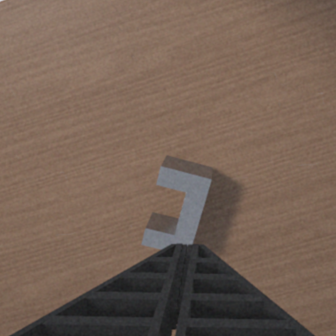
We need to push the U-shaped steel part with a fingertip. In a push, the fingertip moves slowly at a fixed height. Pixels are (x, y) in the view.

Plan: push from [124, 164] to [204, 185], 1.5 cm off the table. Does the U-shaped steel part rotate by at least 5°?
Yes.
